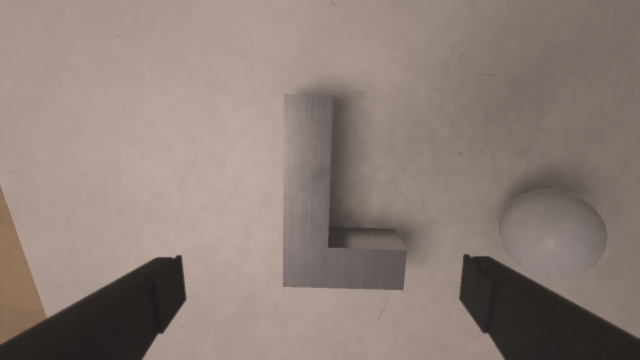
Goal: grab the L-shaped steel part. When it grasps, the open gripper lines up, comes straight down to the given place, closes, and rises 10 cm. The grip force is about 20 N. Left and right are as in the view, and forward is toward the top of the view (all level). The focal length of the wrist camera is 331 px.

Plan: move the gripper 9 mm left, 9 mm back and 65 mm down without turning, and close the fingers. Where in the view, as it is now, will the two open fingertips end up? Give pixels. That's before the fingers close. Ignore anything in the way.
(218, 229) and (389, 228)

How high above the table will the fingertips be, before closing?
40 mm

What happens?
The fingers miss it, and close on air.

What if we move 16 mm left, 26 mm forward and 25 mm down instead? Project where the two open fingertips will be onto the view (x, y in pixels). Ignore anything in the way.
(164, 179) and (398, 178)

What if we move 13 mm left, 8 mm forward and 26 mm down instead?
(177, 226) and (403, 225)
